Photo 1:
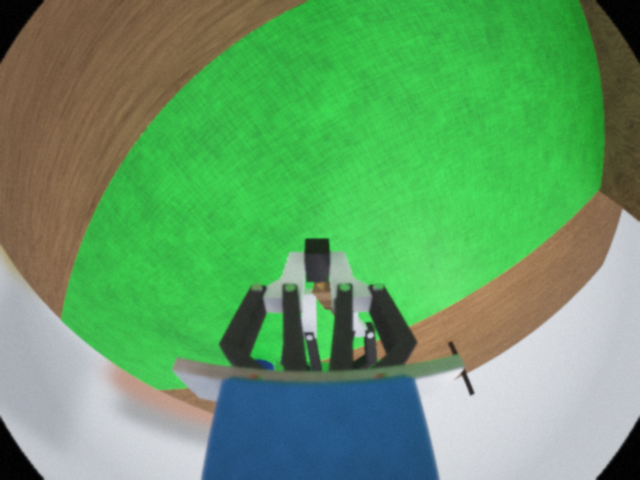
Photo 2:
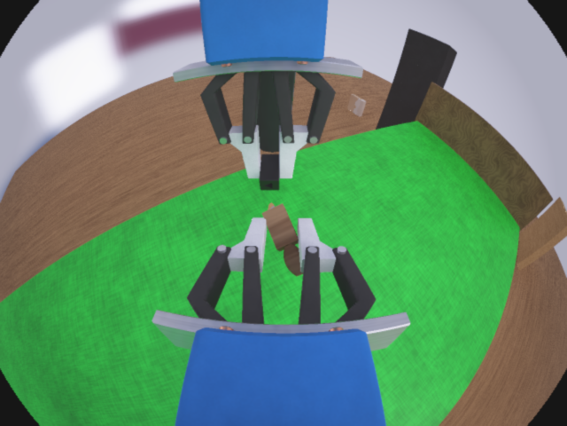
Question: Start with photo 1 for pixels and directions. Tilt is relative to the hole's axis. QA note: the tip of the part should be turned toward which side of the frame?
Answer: Right

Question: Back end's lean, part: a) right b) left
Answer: a

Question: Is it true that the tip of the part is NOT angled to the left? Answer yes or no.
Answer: no

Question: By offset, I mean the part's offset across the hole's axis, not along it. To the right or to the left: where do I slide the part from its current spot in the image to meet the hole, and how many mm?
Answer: To the left, 1 mm

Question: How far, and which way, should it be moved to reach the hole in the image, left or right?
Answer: 1 mm left

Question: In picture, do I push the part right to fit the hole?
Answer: No

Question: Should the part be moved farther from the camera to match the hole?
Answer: No

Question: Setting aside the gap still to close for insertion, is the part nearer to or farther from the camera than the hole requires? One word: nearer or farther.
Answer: farther

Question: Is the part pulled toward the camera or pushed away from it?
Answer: pushed
